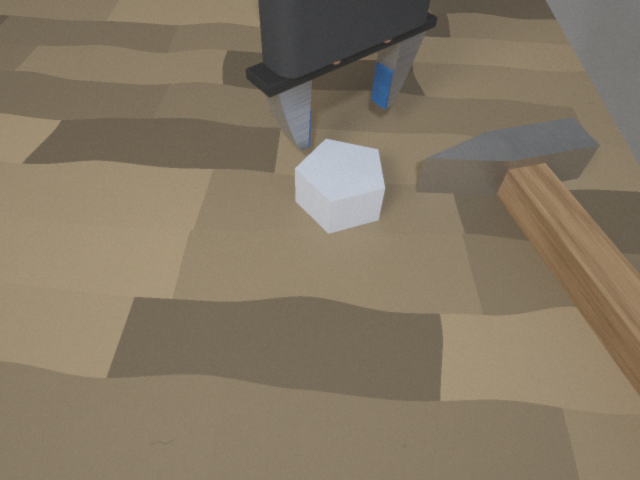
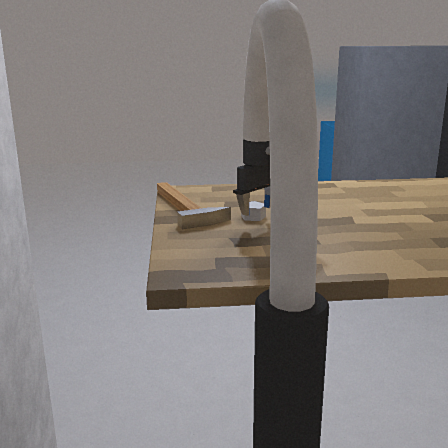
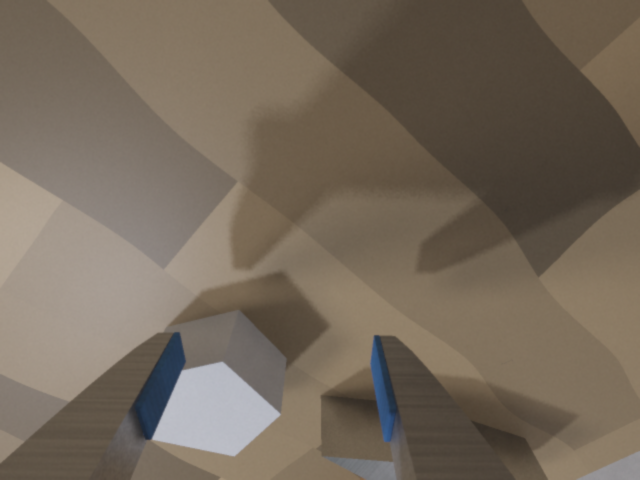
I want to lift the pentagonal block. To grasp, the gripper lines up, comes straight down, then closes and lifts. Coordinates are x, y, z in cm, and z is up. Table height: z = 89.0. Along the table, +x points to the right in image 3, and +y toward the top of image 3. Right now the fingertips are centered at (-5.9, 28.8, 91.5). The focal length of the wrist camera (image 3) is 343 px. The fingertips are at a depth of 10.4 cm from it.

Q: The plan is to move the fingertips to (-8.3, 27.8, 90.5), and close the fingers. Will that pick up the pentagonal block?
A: Yes.
